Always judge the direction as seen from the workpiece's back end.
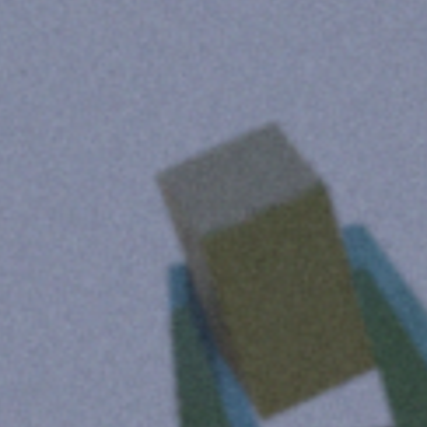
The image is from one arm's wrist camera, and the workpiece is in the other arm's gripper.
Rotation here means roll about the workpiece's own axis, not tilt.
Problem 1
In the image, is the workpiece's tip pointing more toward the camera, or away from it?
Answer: Toward
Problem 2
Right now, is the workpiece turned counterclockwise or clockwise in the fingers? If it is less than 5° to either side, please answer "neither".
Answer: Clockwise
